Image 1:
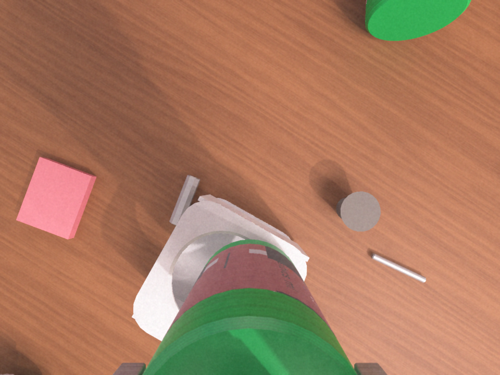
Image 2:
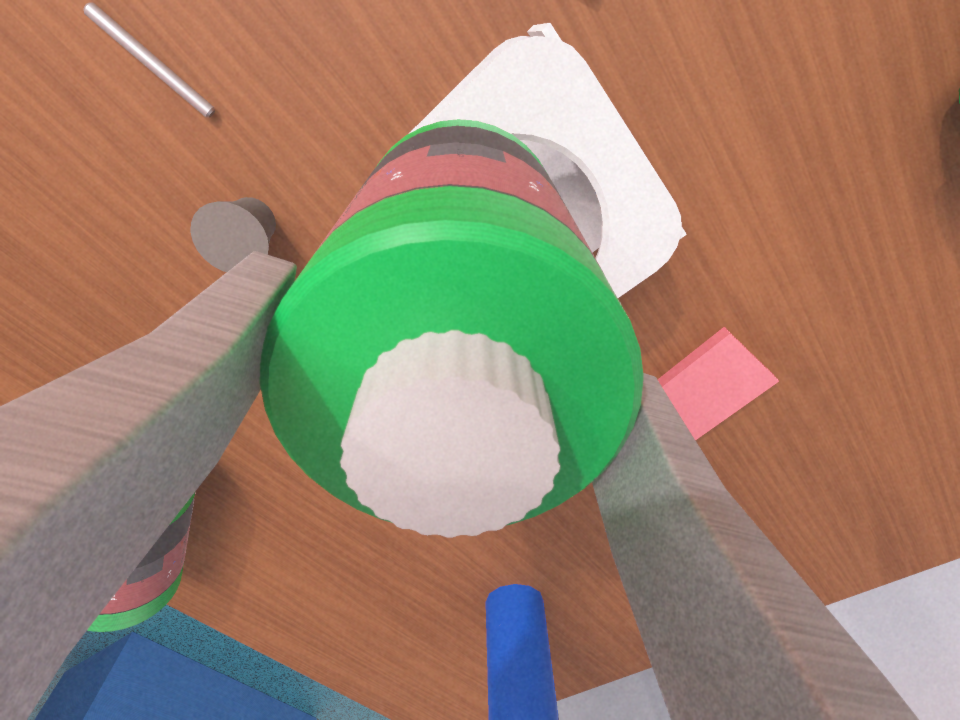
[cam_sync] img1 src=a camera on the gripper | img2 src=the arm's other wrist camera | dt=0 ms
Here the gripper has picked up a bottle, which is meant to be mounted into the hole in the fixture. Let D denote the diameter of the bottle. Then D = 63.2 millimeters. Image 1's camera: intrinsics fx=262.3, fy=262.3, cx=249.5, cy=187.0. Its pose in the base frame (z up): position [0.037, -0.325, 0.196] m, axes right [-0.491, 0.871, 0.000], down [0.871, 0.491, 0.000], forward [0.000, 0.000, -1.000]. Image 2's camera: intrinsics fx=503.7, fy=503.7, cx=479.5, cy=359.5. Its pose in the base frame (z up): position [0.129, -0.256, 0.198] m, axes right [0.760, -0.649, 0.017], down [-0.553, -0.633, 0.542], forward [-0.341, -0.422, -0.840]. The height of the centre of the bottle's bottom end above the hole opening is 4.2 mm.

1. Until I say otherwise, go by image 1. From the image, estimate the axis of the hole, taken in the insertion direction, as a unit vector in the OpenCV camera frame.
[0.00, 0.00, 1.00]

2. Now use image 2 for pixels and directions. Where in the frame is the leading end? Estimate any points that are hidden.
(461, 222)

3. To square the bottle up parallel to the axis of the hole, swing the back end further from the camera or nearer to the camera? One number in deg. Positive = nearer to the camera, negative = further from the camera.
0

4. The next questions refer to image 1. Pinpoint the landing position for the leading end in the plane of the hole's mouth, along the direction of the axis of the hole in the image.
(249, 286)

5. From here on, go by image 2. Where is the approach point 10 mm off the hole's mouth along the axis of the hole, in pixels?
(512, 250)

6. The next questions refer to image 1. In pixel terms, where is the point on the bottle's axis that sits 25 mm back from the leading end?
(249, 307)

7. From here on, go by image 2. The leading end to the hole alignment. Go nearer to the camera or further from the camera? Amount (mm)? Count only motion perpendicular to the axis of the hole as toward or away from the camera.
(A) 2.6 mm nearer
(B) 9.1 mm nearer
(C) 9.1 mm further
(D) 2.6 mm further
C

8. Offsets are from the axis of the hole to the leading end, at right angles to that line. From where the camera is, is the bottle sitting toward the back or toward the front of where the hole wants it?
front

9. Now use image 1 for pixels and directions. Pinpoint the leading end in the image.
(249, 289)

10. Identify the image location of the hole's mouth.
(221, 284)

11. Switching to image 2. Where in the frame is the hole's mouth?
(510, 240)

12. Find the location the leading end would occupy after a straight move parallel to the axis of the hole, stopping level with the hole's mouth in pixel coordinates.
(461, 219)

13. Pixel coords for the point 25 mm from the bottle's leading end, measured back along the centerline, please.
(460, 249)

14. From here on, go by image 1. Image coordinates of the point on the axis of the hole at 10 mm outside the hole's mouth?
(219, 290)

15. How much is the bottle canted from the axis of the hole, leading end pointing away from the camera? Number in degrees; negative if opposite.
0
